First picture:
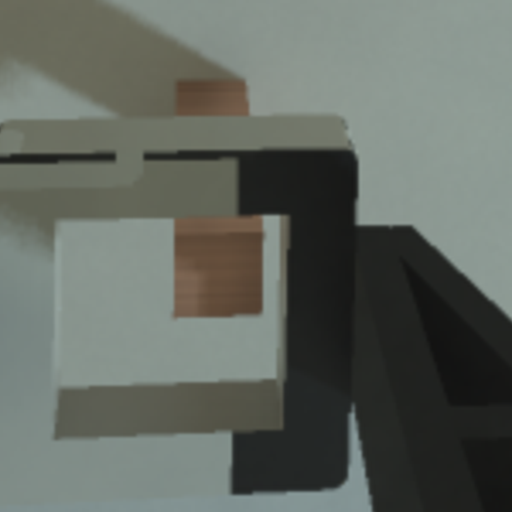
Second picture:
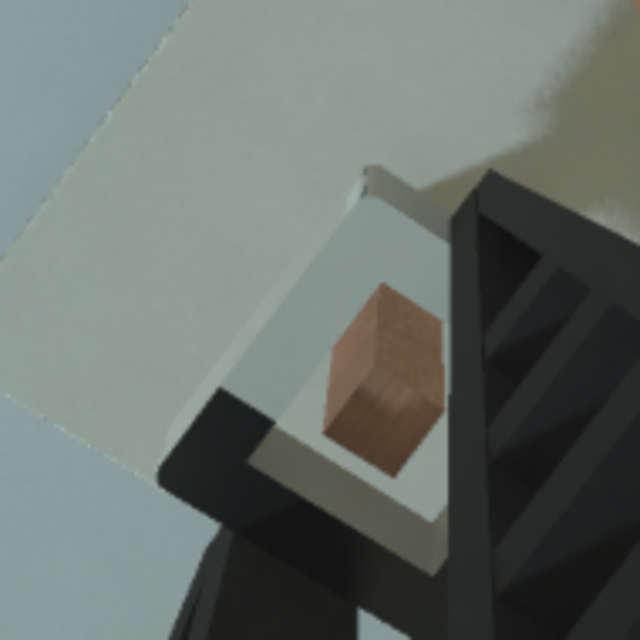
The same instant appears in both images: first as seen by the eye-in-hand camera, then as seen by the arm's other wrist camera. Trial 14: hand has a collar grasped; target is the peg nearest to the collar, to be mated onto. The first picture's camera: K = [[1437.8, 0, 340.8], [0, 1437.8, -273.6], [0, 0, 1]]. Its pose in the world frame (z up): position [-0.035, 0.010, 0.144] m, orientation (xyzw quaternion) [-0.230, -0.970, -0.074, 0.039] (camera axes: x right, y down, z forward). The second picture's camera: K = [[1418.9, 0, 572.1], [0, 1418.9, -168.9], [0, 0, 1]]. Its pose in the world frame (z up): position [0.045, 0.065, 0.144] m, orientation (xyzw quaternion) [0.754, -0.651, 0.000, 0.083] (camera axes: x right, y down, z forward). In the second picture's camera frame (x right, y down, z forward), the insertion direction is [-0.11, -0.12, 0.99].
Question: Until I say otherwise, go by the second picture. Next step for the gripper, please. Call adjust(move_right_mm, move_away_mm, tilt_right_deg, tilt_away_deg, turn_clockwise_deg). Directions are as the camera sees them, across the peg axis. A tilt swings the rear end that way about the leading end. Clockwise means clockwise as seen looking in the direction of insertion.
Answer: adjust(-1.8, 3.1, 0, 0, 0)
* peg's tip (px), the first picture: [218, 275]
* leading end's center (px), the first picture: [170, 281]
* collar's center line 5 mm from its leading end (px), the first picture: [170, 317]
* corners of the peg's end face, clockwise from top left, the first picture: [174, 234], [263, 232], [261, 315], [173, 318]
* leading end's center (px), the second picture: [408, 385]
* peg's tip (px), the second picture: [384, 422]
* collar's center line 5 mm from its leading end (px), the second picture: [407, 421]
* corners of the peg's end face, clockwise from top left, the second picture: [374, 365], [445, 410], [394, 479], [322, 434]
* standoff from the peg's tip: 0.03 cm
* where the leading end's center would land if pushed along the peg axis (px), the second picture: [408, 383]
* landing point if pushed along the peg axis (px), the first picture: [170, 280]
